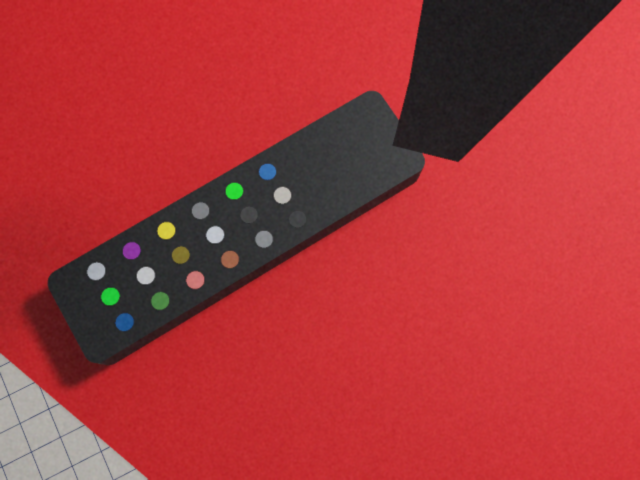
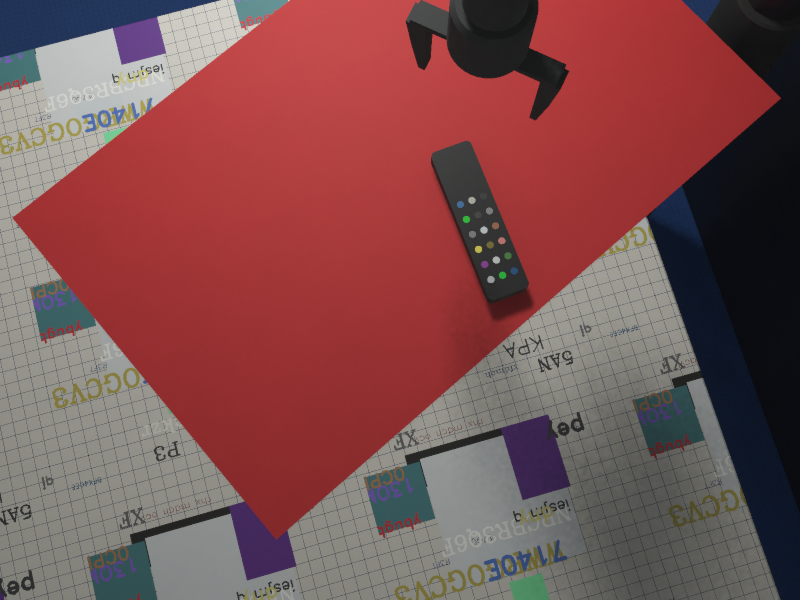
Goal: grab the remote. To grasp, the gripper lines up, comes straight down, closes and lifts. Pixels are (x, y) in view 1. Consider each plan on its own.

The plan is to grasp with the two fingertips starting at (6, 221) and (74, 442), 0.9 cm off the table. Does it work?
No

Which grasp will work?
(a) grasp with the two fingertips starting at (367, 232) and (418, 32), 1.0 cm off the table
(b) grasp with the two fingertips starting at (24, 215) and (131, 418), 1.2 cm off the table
(b)

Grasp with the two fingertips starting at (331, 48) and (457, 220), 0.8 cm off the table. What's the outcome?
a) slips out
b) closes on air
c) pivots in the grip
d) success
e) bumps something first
d

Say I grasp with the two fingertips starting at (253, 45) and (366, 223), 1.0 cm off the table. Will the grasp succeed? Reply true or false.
true

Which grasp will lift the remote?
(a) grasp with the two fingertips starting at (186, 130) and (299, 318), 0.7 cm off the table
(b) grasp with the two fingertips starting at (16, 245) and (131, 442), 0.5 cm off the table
(a)

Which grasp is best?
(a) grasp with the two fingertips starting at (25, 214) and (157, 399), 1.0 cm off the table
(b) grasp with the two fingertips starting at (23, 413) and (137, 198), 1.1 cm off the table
(a)

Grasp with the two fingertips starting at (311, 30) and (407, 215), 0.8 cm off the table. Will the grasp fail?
No.
